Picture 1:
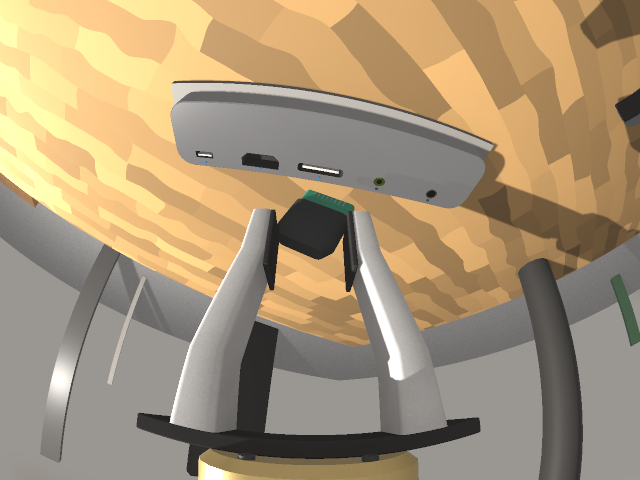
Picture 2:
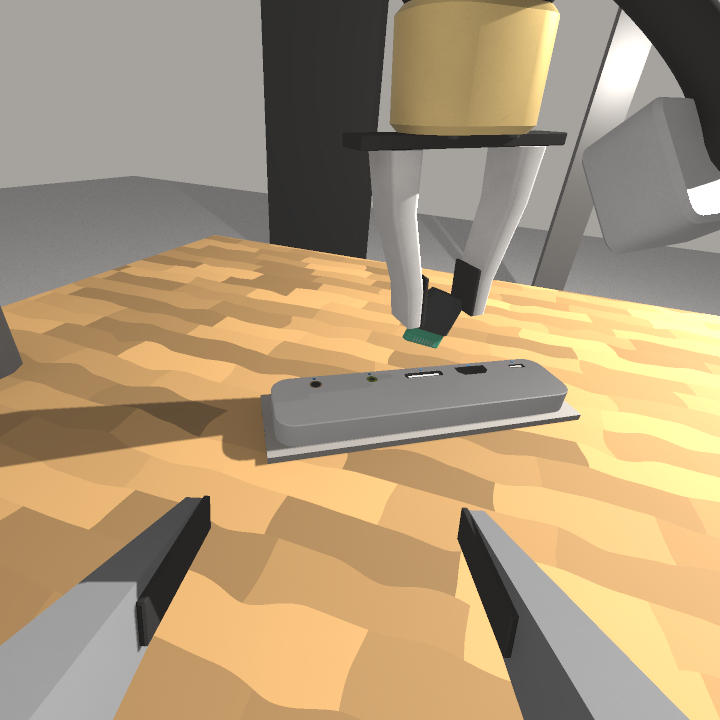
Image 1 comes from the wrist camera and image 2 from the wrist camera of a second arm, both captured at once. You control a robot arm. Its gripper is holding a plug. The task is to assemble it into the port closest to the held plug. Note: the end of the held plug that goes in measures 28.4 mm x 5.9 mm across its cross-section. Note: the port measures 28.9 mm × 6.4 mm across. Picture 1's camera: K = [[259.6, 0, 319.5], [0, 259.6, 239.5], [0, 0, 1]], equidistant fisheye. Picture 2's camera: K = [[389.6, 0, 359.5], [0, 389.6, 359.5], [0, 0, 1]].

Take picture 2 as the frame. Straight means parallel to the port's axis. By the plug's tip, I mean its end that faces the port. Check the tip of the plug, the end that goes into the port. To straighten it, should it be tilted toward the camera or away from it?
Away from it
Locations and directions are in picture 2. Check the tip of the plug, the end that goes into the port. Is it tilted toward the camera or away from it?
Toward the camera
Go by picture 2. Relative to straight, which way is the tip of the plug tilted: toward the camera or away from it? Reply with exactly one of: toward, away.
toward
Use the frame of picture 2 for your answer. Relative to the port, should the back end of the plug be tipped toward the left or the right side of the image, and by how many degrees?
Toward the left side, 18 degrees
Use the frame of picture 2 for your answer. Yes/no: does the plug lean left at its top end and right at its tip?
no
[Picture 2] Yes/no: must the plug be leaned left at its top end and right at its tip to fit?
yes
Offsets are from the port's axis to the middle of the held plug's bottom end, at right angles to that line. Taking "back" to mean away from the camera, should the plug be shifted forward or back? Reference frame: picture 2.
back
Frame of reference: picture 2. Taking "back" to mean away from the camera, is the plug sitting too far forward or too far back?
too far forward
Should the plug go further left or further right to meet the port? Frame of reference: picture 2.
right
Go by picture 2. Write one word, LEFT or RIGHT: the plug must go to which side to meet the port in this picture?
RIGHT
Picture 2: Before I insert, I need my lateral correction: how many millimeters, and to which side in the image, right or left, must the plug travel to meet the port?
7 mm, right
